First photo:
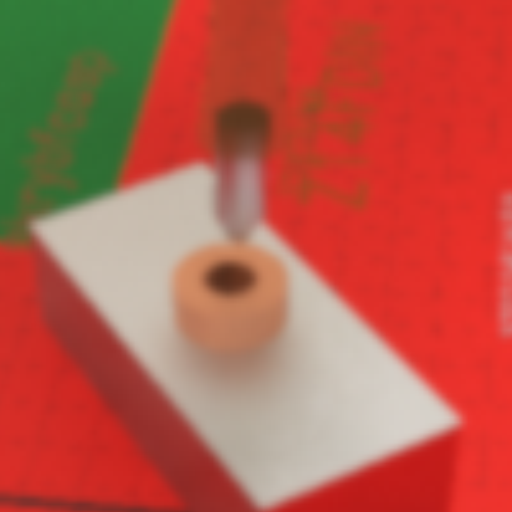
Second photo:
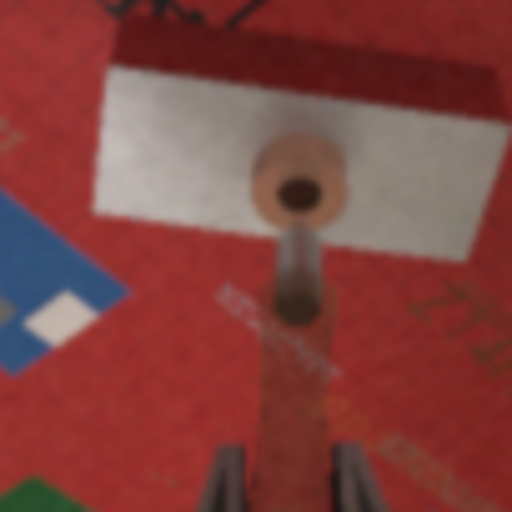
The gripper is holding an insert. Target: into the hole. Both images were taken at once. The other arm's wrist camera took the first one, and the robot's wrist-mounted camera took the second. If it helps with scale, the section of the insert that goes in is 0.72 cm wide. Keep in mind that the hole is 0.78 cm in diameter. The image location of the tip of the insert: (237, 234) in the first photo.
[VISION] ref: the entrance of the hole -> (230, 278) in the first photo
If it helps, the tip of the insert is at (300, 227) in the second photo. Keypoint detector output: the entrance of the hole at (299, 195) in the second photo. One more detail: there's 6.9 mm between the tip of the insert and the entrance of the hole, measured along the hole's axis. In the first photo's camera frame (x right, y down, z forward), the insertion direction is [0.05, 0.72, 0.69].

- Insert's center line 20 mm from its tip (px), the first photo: (244, 113)
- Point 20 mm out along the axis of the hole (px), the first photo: (228, 161)
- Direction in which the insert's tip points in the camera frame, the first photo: [0.00, 0.72, 0.70]
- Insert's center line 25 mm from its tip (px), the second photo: (296, 336)
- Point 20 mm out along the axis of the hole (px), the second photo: (301, 272)
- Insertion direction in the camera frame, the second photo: [0.01, -0.54, 0.84]
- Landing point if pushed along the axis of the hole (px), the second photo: (299, 202)
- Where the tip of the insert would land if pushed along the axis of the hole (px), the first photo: (238, 273)
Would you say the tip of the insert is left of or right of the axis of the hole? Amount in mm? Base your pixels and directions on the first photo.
1.2 mm right
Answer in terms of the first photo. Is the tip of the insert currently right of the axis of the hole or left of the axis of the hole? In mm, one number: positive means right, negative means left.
1.2
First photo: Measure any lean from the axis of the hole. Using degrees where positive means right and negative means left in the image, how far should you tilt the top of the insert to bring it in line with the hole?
-3°
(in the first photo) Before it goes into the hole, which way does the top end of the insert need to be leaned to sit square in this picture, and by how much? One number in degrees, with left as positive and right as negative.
3°
